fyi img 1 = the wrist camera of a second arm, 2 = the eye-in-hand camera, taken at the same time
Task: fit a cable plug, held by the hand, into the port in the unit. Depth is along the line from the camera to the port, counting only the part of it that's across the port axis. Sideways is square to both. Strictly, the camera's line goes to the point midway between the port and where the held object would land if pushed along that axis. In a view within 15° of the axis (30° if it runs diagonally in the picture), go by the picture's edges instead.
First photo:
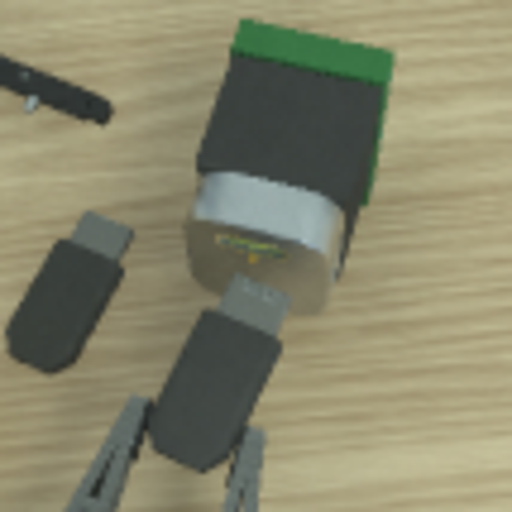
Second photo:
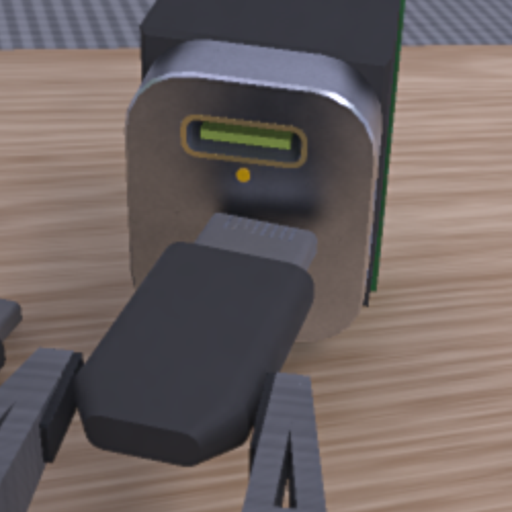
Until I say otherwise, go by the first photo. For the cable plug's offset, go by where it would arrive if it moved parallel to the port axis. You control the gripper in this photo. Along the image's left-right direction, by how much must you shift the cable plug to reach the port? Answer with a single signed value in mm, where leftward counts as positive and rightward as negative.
+6 mm
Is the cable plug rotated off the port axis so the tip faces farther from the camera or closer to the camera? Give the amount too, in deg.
Closer, 4°
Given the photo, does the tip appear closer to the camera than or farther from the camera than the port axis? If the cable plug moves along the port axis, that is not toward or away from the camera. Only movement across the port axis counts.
Farther
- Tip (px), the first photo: (263, 287)
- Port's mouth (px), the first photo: (252, 247)
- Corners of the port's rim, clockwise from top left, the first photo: (218, 234), (285, 251), (285, 260), (219, 244)
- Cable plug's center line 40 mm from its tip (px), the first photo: (193, 428)
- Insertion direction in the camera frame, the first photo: [0.29, -0.90, 0.32]
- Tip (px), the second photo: (264, 234)
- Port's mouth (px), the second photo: (244, 141)
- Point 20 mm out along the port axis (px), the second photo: (221, 204)
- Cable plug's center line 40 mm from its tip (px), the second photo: (169, 395)
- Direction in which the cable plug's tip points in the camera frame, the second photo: [0.15, -0.61, 0.78]
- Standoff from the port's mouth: 0.4 cm
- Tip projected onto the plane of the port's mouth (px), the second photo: (267, 223)
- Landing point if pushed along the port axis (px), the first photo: (267, 274)
